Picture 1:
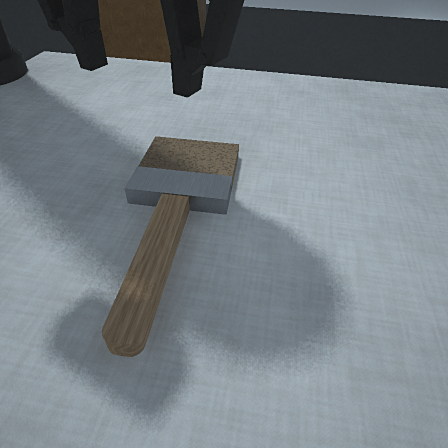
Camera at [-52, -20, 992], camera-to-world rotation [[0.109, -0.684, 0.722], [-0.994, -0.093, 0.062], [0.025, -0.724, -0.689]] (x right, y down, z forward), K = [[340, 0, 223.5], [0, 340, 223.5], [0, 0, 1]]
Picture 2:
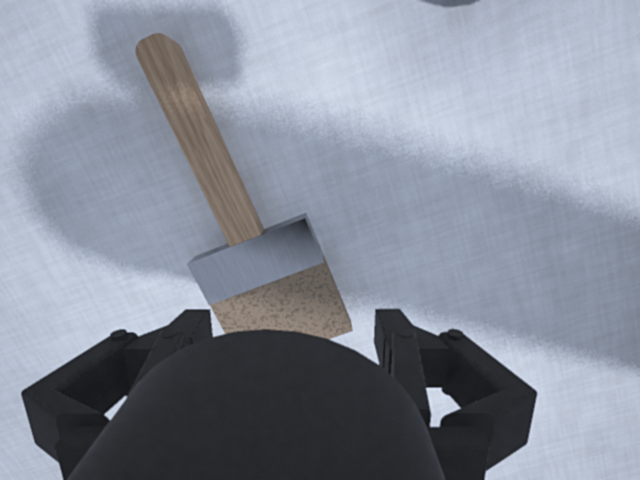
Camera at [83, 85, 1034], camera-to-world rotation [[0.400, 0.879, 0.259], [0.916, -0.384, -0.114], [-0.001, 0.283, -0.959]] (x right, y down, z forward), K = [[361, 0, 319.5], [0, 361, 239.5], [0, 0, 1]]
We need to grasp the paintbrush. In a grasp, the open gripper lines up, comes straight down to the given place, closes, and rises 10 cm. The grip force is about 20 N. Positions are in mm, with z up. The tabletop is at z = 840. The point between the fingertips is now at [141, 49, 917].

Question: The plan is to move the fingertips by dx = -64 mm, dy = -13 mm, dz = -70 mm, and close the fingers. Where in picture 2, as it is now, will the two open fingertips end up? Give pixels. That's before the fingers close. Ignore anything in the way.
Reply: [169, 161] and [285, 161]

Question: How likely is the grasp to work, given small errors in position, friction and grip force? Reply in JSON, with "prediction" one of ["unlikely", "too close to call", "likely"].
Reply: {"prediction": "likely"}
